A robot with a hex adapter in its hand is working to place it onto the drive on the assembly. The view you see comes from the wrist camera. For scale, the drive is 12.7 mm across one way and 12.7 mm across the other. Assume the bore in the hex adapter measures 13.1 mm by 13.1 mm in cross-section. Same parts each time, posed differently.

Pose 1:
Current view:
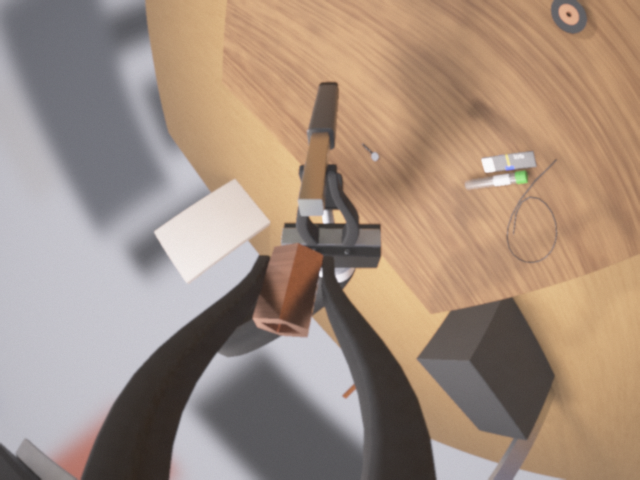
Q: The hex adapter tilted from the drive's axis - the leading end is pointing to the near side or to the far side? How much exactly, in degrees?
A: near side, 0.9°

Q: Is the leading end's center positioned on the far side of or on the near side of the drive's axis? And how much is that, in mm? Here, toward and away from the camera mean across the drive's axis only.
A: far side, 5 mm

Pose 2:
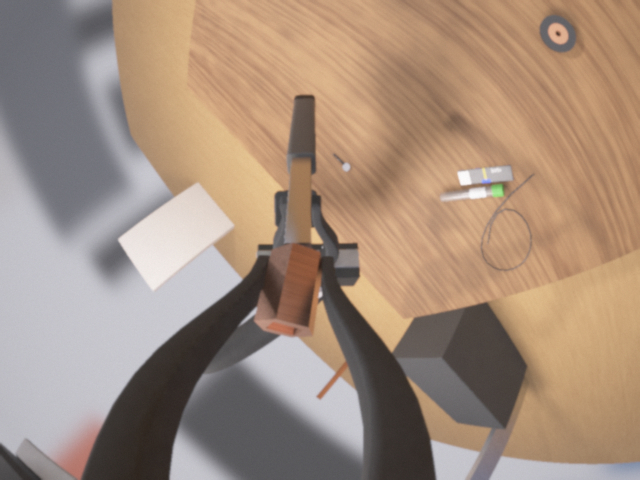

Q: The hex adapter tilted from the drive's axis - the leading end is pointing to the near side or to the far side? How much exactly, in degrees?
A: near side, 1.2°

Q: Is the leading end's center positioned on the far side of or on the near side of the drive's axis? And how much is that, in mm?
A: 0 mm

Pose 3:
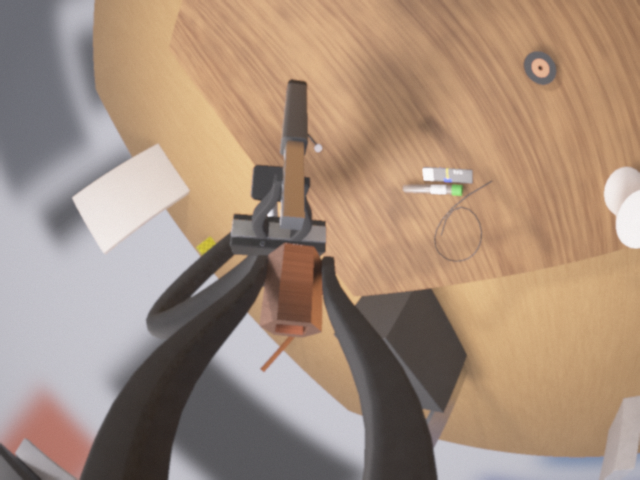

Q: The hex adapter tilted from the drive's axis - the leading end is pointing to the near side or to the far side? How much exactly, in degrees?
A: far side, 5.6°

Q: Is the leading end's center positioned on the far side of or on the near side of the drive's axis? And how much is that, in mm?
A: near side, 12 mm

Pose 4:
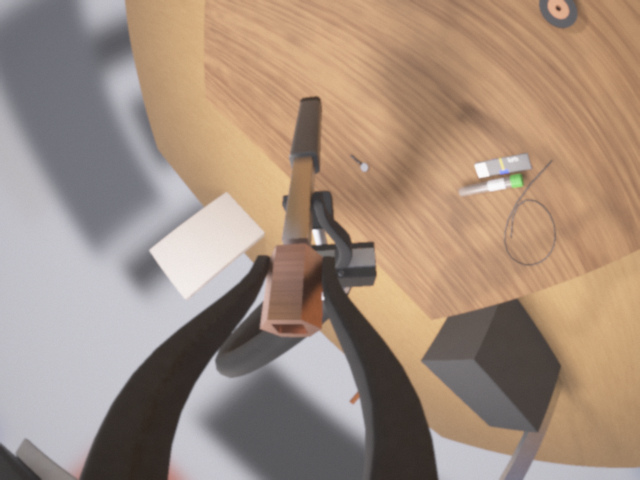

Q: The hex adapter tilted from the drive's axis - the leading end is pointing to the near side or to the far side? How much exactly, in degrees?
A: 0.0°

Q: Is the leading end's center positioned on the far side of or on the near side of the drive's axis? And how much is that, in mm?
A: 0 mm

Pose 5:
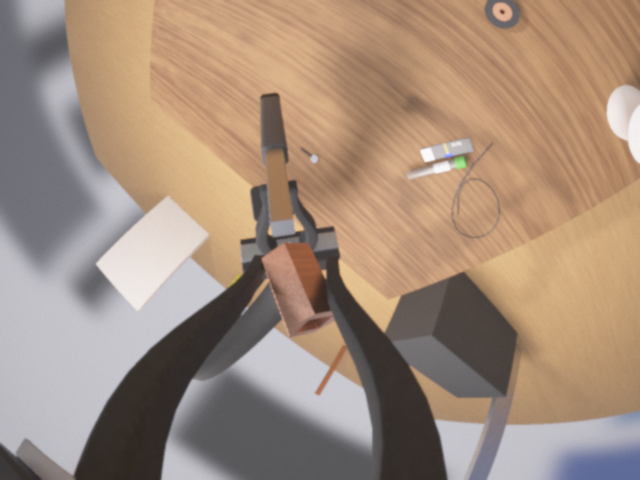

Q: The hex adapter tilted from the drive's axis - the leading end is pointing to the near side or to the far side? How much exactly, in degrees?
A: near side, 0.2°

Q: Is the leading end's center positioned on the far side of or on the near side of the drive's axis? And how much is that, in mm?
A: near side, 5 mm

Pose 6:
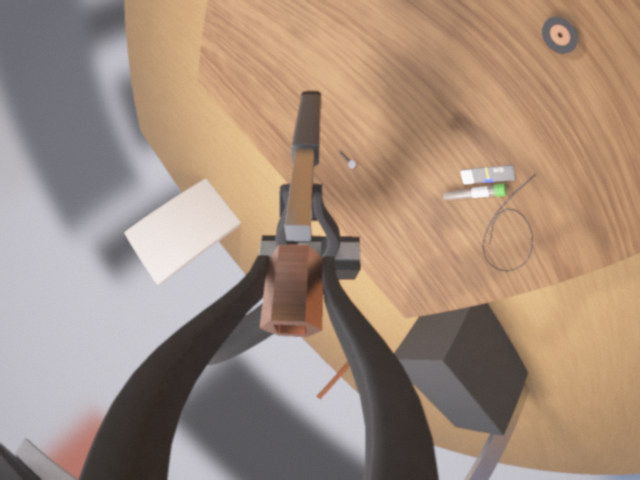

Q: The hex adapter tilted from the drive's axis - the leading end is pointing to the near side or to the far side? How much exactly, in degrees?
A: 0.0°

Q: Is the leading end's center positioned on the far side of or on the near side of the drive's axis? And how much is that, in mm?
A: 0 mm

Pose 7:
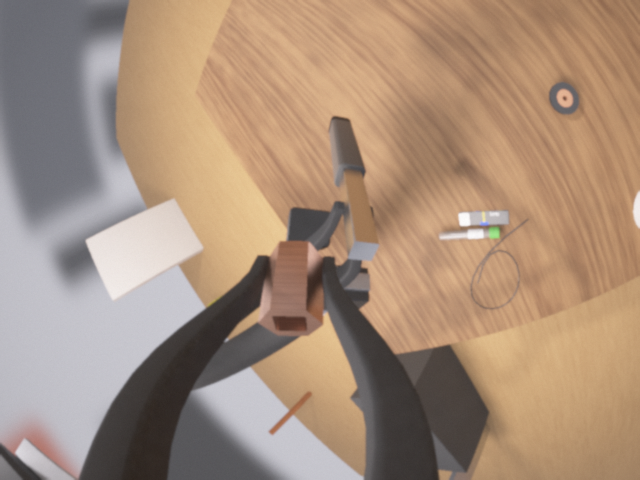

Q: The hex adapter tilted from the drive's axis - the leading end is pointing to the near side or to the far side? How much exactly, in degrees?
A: far side, 1.1°

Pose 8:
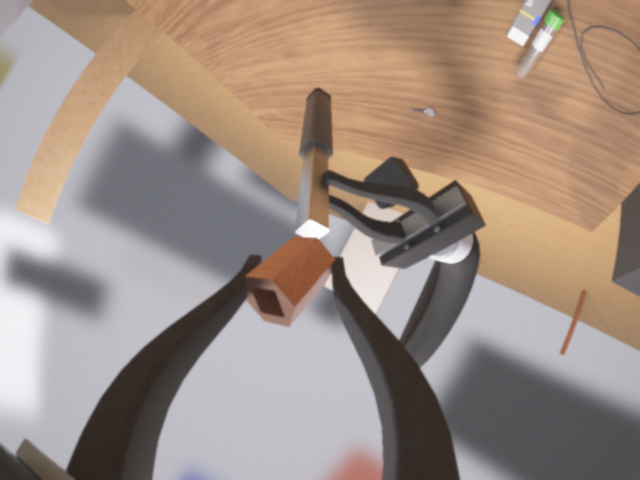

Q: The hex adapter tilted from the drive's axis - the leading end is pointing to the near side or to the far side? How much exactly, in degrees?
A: far side, 23.0°

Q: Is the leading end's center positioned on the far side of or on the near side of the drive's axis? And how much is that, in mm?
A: far side, 2 mm
